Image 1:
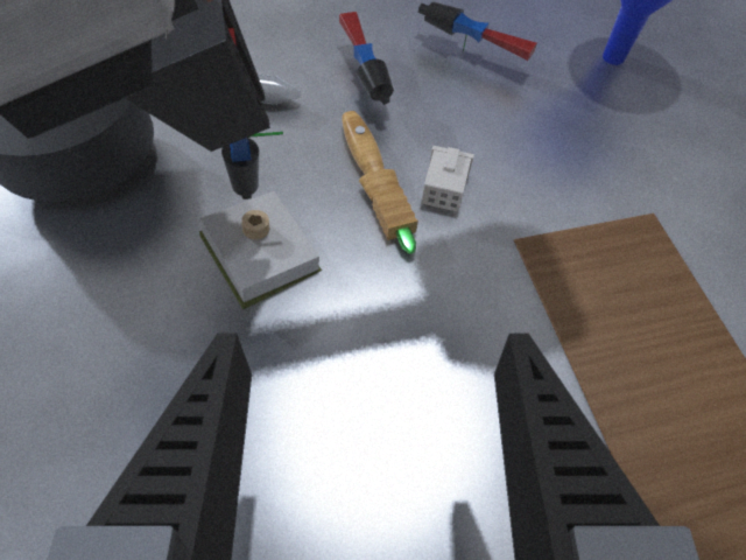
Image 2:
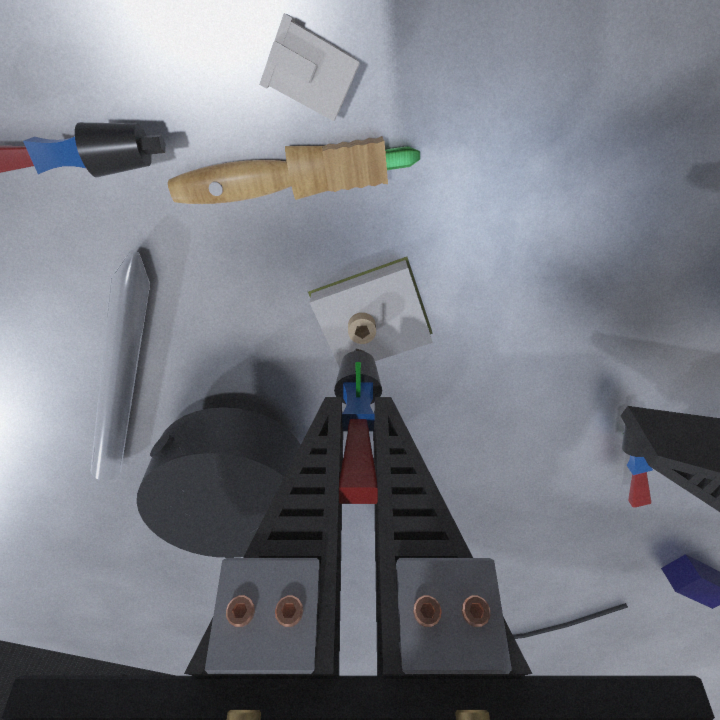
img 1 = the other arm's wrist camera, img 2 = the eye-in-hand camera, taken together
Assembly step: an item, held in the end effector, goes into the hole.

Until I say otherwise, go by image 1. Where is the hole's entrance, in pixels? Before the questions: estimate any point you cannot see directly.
[255, 220]
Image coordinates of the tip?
[246, 195]
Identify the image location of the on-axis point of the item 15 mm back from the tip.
[241, 160]
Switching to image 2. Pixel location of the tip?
[358, 354]
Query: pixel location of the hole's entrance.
[362, 331]
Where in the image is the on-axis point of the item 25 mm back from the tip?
[358, 405]
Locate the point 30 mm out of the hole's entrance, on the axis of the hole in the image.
[364, 383]
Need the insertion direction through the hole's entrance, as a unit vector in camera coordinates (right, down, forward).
[-0.01, -0.50, 0.87]
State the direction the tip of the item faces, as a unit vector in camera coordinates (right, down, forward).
[0.00, -0.52, 0.85]
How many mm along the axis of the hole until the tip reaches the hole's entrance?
11 mm
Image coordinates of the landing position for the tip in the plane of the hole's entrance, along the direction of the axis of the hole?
[357, 337]
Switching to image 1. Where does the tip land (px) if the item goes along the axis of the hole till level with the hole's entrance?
[248, 217]
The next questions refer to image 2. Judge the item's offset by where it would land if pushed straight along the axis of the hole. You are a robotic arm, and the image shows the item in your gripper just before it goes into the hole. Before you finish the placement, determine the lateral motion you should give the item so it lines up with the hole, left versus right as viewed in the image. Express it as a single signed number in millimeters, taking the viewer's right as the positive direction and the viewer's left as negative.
+1 mm
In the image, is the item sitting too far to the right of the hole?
No
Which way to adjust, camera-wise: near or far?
Near.
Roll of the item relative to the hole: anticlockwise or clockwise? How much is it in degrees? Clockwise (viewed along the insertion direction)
20° clockwise
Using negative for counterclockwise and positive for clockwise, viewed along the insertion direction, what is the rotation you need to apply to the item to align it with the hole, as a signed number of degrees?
-20°
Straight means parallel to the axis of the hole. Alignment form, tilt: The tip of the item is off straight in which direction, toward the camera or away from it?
The tip is off straight by 2° toward the camera.
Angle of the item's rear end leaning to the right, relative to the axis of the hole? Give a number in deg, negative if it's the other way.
-1
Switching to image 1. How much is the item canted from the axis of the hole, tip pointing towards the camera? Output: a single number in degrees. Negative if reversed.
1
